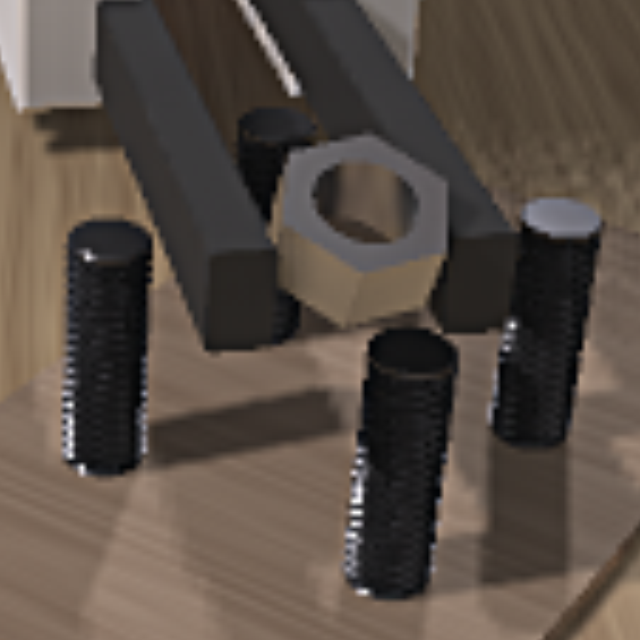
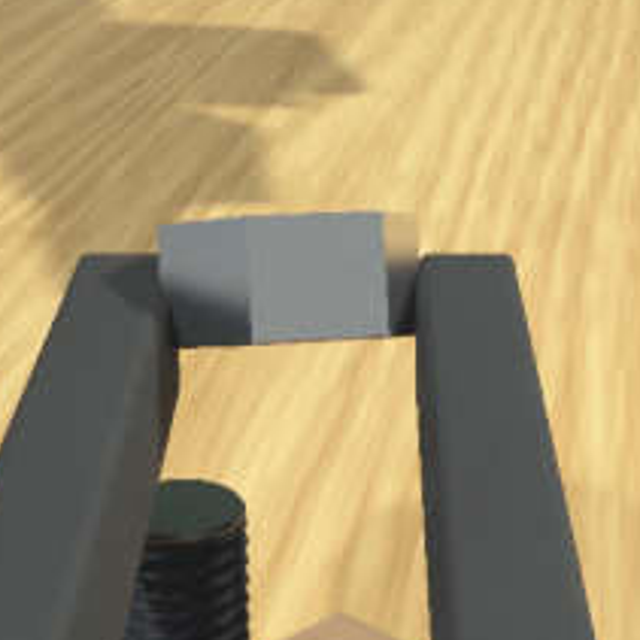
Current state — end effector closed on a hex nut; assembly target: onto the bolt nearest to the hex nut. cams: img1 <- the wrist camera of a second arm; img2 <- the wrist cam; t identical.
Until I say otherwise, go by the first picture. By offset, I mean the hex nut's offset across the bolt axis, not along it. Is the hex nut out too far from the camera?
No

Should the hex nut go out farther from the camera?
Yes

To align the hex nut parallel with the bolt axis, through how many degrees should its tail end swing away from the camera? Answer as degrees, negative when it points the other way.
+18.5

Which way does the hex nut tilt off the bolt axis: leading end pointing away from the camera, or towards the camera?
away

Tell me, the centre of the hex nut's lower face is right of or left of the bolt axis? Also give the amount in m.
left, 0.0092 m

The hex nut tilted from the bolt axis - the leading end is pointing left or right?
left

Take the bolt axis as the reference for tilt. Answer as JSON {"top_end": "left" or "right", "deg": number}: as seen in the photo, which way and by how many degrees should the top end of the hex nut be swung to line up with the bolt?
{"top_end": "left", "deg": 9.4}
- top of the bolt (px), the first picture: (413, 349)
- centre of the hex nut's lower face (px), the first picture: (347, 258)
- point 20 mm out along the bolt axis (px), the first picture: (430, 208)
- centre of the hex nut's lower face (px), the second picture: (295, 342)
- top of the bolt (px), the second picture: (178, 505)
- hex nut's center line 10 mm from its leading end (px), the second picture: (289, 222)
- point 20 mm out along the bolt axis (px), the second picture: (169, 286)
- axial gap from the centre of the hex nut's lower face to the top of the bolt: 0.0146 m
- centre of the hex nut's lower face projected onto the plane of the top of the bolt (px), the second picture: (298, 499)
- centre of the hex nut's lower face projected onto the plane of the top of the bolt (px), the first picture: (336, 360)
